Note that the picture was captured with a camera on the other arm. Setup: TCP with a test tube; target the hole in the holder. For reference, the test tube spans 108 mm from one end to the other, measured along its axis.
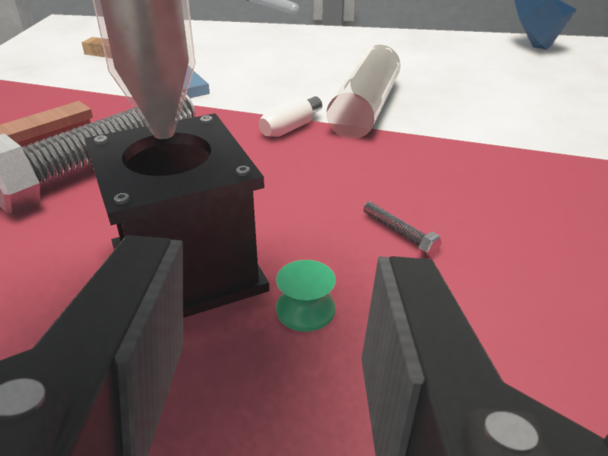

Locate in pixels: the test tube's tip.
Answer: [164, 134]

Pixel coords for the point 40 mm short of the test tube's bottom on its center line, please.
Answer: [144, 19]

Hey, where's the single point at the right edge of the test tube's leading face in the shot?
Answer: [174, 133]

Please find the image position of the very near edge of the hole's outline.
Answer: [170, 175]

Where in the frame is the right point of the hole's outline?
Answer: [210, 147]

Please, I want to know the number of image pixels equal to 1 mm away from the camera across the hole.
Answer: 1.3

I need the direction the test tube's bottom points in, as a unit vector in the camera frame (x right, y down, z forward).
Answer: [0.00, 0.80, 0.60]

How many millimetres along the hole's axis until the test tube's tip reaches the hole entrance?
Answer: 7.5 mm

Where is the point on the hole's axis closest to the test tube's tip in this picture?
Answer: [164, 134]

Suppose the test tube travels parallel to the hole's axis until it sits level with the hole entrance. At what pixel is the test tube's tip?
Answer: [167, 152]

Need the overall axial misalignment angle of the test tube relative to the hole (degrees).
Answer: 0°
